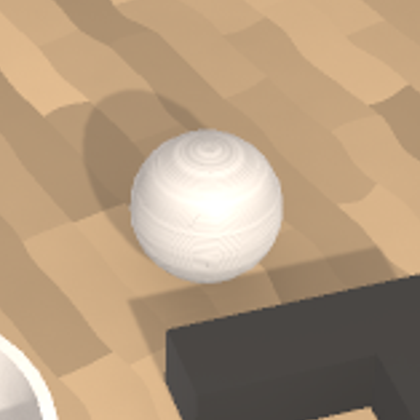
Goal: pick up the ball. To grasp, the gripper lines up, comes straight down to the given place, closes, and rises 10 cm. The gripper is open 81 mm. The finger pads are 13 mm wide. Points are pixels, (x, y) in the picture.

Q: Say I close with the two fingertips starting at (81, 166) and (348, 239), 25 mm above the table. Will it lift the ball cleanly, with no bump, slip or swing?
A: Yes.
